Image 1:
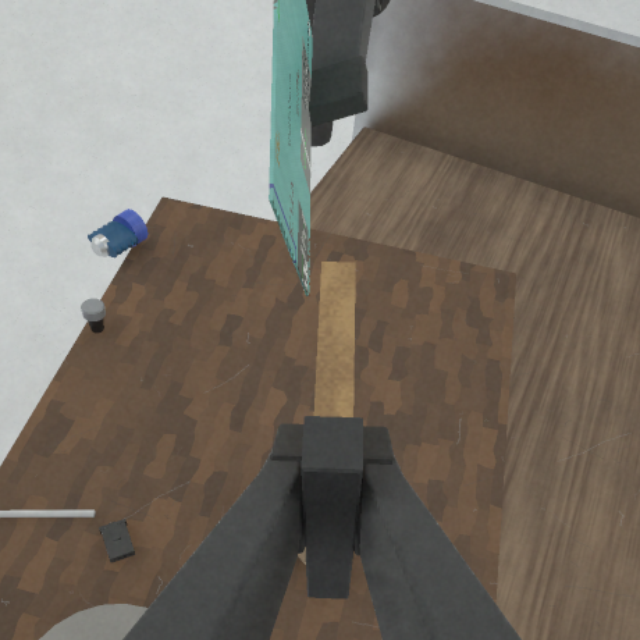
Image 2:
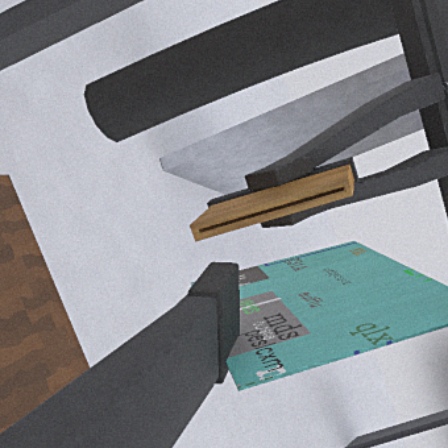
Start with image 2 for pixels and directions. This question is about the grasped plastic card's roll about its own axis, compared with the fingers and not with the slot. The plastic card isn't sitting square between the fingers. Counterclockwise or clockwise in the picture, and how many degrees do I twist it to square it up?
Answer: Clockwise, 13°

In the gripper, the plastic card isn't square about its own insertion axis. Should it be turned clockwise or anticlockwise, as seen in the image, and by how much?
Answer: clockwise, 13°

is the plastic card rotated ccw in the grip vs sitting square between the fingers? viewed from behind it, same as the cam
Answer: yes

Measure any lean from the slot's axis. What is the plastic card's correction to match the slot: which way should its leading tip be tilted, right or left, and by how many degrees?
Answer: Right, 20 degrees

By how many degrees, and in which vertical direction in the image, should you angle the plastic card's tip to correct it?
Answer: 4° up

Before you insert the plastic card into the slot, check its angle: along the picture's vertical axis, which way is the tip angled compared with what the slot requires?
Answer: Down

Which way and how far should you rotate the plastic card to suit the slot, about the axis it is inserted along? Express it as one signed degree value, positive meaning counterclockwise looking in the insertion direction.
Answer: +7°

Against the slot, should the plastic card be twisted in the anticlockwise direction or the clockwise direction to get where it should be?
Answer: anticlockwise

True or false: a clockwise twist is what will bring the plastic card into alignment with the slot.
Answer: False

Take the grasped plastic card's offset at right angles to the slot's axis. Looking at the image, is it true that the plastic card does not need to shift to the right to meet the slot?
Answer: Yes

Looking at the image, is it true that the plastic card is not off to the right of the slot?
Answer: No

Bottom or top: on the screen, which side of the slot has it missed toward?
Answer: bottom
